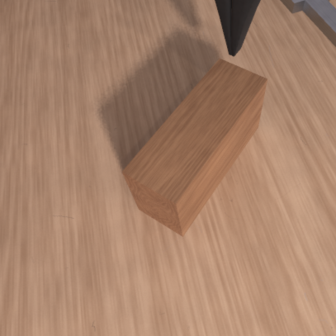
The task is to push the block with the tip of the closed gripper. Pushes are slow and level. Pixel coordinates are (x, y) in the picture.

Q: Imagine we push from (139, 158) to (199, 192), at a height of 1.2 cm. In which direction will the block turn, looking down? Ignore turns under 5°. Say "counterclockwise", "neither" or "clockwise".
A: counterclockwise
